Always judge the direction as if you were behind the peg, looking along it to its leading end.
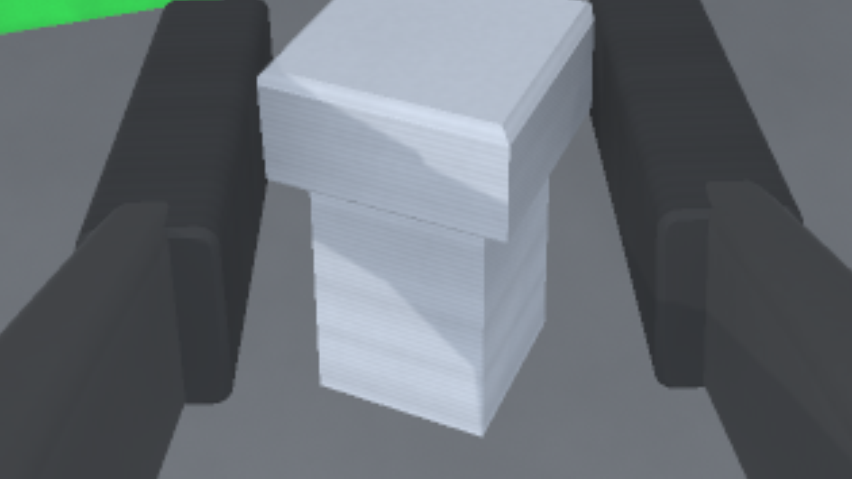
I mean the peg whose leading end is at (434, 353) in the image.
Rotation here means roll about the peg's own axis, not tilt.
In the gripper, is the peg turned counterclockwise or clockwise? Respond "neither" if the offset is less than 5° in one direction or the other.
clockwise
